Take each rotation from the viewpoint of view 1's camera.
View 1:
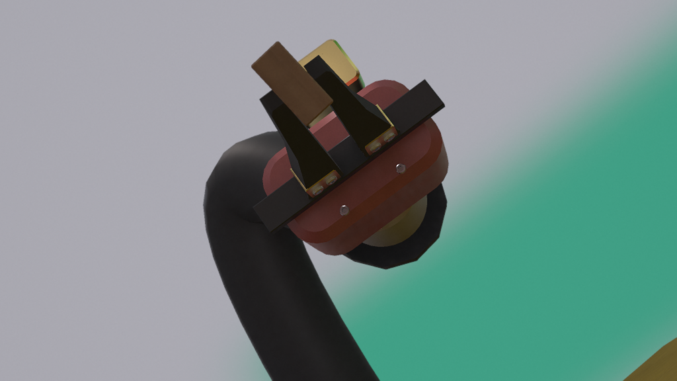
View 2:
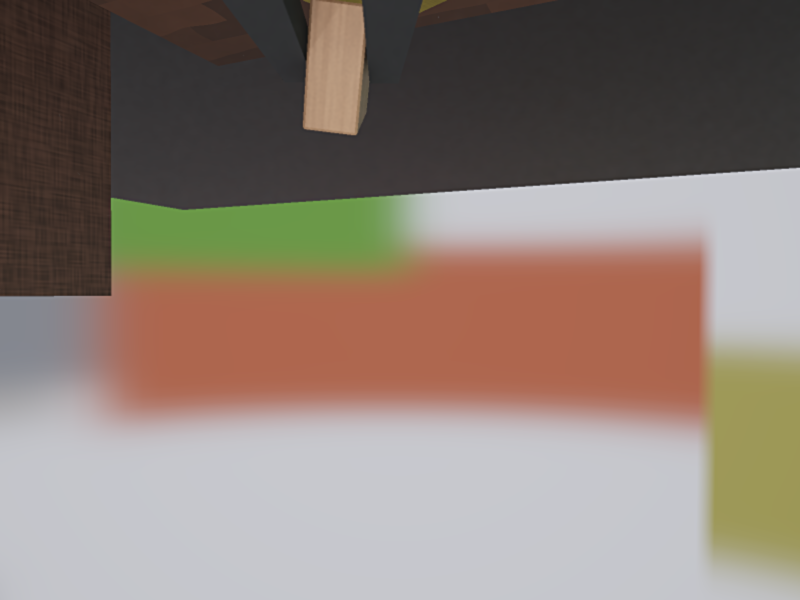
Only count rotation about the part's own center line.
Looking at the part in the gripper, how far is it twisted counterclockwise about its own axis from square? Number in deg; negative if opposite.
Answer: +6.3
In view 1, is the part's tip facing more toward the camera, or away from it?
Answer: toward
